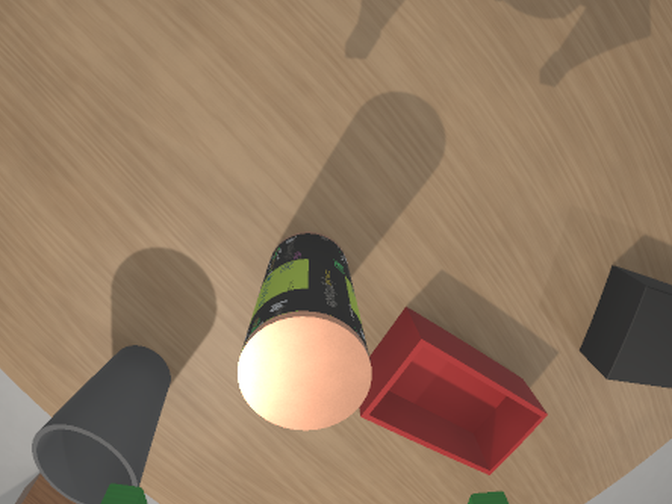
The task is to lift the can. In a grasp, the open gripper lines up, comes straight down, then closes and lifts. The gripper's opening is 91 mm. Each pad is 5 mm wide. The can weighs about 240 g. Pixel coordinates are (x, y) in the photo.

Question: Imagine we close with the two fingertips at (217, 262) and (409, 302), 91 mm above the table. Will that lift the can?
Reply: No.
